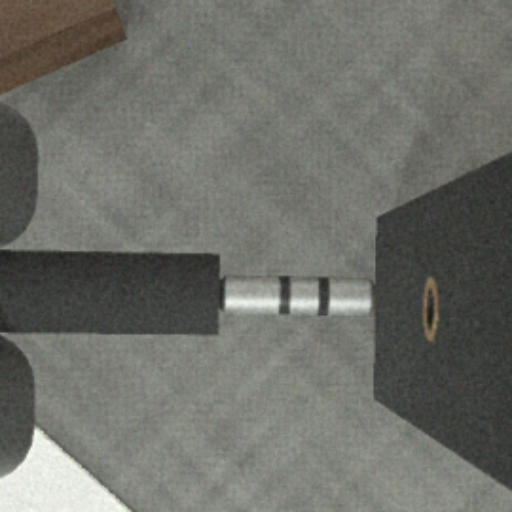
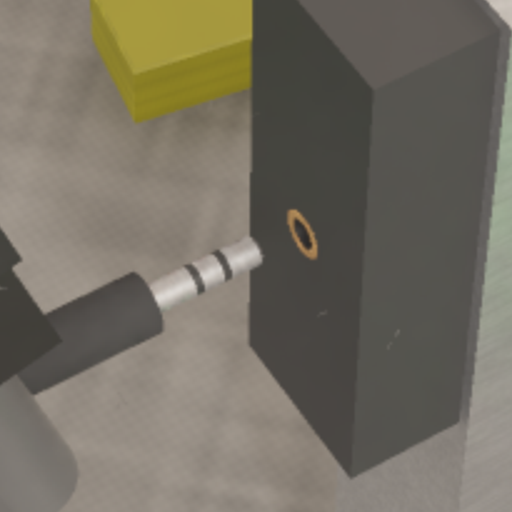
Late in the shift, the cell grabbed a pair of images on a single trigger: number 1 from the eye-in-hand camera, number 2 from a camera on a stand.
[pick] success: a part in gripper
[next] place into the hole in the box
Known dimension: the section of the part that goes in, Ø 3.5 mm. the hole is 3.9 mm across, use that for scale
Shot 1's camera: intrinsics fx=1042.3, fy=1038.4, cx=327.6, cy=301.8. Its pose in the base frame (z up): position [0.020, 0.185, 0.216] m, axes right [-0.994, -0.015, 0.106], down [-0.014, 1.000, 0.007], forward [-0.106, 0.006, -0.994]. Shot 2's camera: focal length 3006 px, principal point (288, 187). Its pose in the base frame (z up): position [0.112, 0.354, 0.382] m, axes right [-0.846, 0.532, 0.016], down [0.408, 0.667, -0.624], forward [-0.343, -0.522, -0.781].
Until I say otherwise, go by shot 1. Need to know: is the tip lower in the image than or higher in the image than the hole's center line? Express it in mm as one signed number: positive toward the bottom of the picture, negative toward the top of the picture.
-1.0
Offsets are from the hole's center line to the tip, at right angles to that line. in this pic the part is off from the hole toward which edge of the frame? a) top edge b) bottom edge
a
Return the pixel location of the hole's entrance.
(430, 308)
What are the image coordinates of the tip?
(373, 296)
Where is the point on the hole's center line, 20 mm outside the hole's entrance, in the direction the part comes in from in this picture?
(210, 306)
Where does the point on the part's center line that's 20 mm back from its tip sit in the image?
(151, 293)
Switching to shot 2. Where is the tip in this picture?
(257, 248)
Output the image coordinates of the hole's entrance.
(302, 234)
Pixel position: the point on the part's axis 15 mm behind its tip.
(138, 306)
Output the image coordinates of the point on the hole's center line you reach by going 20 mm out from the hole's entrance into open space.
(145, 311)
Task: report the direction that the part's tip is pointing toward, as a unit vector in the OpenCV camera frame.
[0.85, -0.41, 0.34]
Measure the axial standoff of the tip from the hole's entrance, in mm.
5.2
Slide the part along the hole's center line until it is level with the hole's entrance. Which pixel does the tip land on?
(297, 228)
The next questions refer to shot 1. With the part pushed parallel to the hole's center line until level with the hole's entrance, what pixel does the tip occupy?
(430, 297)
